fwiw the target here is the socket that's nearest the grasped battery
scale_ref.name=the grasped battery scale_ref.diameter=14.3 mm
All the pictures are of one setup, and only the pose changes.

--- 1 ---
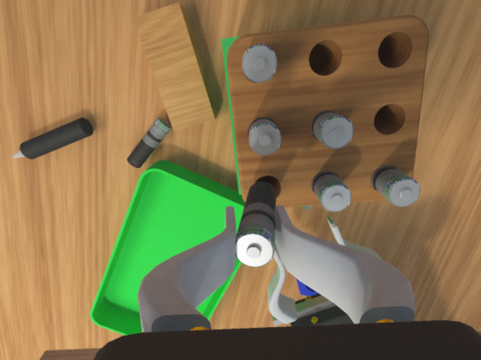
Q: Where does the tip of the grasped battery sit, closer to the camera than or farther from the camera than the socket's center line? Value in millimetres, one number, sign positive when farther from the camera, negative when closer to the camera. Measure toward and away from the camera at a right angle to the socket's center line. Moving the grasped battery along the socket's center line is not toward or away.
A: -0.6
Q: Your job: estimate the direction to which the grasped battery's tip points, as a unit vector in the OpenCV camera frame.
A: [0.13, -0.34, 0.93]
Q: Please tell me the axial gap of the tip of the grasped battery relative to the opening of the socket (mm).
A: 7.8

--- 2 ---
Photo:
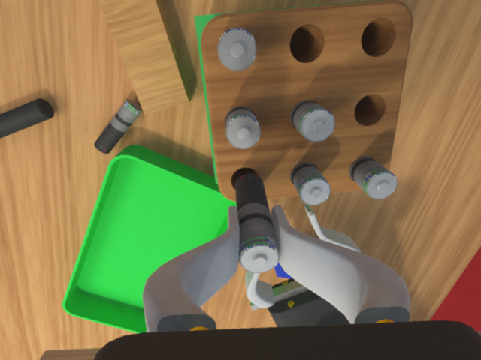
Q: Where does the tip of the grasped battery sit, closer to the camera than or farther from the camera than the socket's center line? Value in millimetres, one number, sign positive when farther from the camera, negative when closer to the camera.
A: 0.6
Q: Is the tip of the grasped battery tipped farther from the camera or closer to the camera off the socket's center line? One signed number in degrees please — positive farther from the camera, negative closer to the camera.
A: -5.4
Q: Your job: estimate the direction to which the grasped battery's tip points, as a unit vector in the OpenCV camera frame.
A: [-0.04, -0.50, 0.86]
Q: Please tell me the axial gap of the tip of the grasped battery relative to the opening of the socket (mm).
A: 4.6
